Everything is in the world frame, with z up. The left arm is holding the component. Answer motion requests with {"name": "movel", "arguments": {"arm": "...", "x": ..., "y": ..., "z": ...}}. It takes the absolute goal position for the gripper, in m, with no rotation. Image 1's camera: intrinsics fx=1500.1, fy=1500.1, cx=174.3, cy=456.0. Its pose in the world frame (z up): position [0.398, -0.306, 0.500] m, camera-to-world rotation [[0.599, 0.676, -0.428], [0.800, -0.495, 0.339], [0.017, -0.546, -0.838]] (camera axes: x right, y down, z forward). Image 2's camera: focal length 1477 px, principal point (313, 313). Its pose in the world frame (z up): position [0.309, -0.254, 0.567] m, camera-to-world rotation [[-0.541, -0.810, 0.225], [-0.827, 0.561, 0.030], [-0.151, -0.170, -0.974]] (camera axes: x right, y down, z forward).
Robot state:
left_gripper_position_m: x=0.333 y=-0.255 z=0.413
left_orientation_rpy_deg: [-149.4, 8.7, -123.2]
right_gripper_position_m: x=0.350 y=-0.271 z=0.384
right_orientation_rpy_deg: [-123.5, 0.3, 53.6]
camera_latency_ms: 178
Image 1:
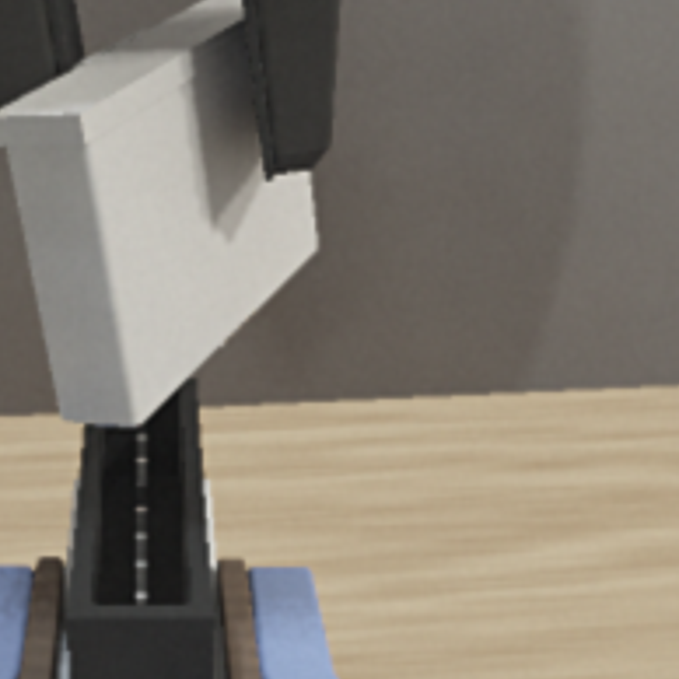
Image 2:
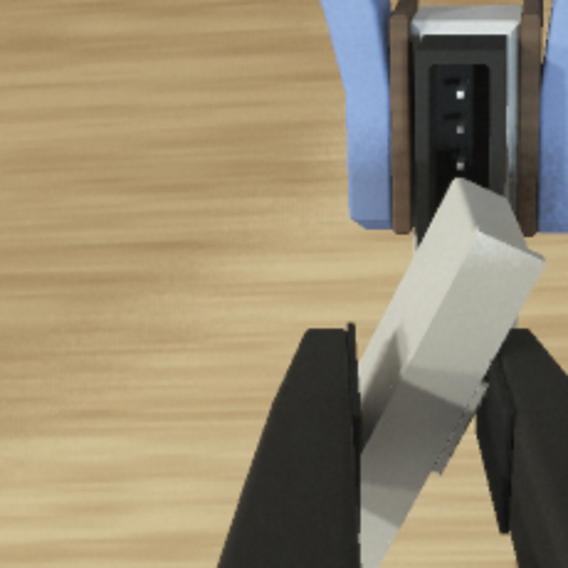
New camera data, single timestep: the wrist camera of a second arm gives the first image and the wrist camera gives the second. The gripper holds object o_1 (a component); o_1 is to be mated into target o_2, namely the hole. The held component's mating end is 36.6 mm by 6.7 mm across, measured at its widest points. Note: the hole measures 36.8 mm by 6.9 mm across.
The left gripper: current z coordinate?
0.413
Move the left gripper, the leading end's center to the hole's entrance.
{"name": "movel", "arguments": {"arm": "left", "x": 0.341, "y": -0.267, "z": 0.410}}
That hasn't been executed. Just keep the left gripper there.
{"name": "movel", "arguments": {"arm": "left", "x": 0.333, "y": -0.255, "z": 0.413}}
